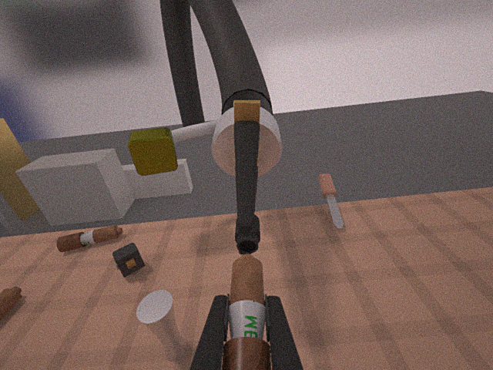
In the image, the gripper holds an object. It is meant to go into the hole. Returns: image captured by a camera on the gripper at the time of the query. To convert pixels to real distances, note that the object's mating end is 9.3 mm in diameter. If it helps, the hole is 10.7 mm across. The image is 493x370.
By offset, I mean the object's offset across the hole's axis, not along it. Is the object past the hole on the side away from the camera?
No
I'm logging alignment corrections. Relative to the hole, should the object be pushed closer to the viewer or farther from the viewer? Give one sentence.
It should be pushed farther from the viewer.
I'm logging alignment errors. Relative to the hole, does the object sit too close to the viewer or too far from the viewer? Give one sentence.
It sits too close to the viewer.
